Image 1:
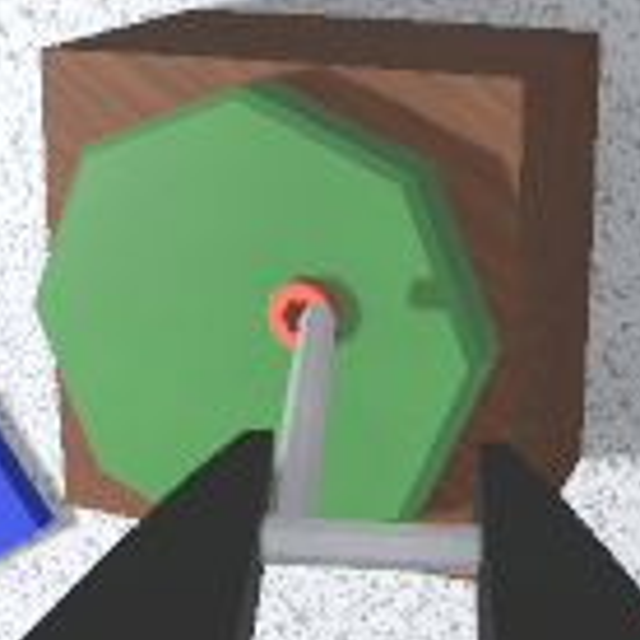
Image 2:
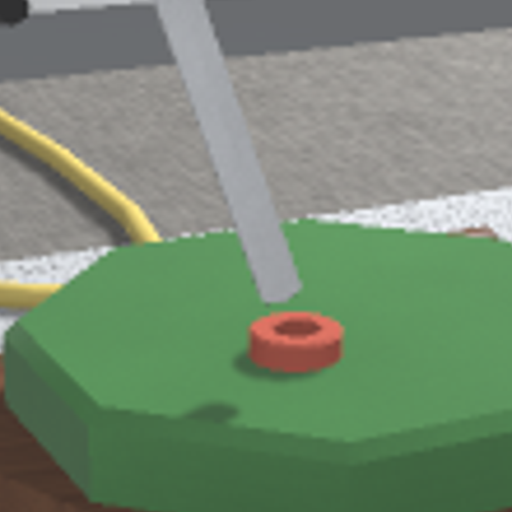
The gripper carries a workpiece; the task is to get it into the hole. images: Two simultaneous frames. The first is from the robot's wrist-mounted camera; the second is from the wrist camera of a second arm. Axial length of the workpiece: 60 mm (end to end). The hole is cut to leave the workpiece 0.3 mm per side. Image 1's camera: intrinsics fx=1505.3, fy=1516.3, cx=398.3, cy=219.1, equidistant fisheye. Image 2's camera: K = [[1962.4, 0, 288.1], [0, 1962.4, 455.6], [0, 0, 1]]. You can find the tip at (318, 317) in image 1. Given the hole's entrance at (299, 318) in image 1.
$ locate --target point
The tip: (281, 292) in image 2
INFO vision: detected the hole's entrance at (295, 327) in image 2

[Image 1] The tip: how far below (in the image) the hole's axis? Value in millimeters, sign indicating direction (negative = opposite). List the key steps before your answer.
Tip at (318, 317), hole at (299, 318)
Gap along the axis ≈ 6.3 mm
Pushed straight in, it lands at (335, 303)
Its miss has a component of 18.6 px toward the top of the picture
Scale that way ≈ 6.65 px/mm
Offset = 18.6 / 6.65 = 2.8 mm
=> -2.8
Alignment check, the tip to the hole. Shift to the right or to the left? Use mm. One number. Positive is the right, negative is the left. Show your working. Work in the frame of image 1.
Tip at (318, 317), hole at (299, 318)
Gap along the axis ≈ 6.3 mm
Pushed straight in, it lands at (335, 303)
Its miss has a component of 36.2 px to the right
Scale that way ≈ 6.47 px/mm
Offset = 36.2 / 6.47 = 5.6 mm
=> -5.6
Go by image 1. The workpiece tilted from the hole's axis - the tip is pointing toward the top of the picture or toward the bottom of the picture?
up
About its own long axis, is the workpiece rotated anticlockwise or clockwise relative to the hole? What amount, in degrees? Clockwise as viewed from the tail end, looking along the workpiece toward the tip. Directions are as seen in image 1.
Unclear from this view: probably between 31° clockwise and 3° anticlockwise. I'd look again from closer, or from another side.
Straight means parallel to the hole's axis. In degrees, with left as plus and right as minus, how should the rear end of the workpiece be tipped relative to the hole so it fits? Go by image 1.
+19°
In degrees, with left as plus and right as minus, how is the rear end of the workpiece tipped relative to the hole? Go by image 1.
-19°
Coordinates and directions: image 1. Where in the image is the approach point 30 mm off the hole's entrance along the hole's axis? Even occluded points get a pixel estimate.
(207, 388)
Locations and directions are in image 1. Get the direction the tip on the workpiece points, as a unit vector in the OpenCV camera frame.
[0.01, -0.35, 0.94]
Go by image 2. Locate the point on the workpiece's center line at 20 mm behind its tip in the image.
(223, 130)
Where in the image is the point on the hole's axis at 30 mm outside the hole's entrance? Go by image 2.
(295, 60)
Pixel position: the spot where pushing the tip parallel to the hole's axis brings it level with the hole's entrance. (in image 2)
(281, 347)
